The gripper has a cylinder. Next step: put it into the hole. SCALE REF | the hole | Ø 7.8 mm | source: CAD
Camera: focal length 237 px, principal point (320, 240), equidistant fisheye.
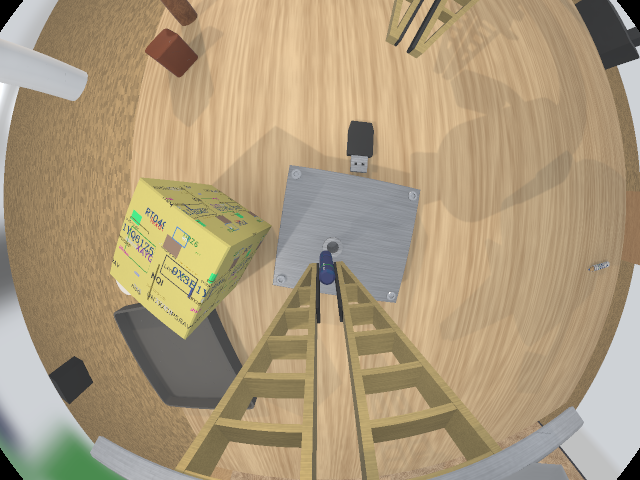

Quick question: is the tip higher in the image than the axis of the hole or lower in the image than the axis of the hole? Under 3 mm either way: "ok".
lower

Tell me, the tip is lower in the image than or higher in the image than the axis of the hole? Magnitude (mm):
lower, 3.7 mm

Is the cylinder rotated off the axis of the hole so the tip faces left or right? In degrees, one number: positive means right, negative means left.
0

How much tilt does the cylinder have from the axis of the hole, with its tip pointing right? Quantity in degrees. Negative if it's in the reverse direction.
0

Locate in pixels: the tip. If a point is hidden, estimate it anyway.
(325, 255)

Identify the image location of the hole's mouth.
(332, 247)

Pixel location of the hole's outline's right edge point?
(338, 247)

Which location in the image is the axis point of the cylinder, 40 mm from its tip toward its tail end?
(327, 275)

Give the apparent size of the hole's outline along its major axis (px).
12 px

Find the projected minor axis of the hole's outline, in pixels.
12 px

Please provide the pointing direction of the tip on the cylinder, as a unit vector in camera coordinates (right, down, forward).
[0.01, -0.16, 0.99]

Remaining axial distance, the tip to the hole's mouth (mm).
Can't tell exactly when looking along the axis: probably 0 to 15 mm. A look from the side would help.

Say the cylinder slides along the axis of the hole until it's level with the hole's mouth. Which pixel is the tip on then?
(325, 253)

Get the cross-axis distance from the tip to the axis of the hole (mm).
6.0 mm

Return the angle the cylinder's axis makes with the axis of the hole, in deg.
0°
